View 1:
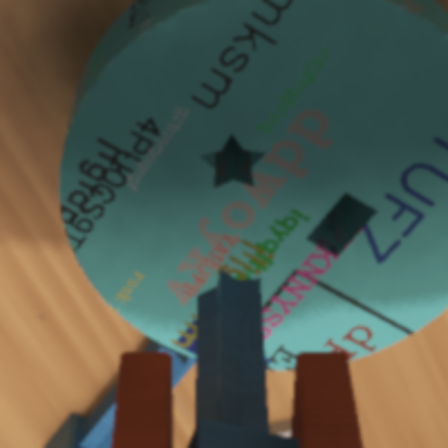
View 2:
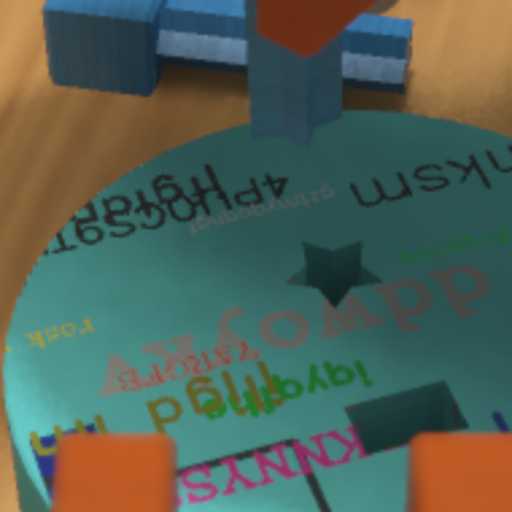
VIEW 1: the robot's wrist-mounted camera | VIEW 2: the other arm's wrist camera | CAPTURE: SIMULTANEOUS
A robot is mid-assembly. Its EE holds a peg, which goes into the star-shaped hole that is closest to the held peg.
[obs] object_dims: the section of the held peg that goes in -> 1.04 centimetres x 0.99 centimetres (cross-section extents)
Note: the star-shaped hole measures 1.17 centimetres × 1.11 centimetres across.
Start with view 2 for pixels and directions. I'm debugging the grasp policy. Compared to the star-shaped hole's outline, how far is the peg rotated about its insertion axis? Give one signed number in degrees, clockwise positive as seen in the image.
-16.9°

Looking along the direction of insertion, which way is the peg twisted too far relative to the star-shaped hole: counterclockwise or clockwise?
counterclockwise

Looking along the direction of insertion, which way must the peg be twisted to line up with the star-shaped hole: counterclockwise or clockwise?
clockwise

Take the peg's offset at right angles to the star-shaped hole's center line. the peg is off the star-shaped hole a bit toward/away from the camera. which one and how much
toward, 5 mm

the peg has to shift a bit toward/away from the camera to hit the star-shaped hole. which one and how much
away, 5 mm

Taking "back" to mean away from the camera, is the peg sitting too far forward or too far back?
too far forward

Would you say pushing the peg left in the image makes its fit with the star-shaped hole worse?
Yes

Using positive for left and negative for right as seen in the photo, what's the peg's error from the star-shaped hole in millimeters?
+5 mm
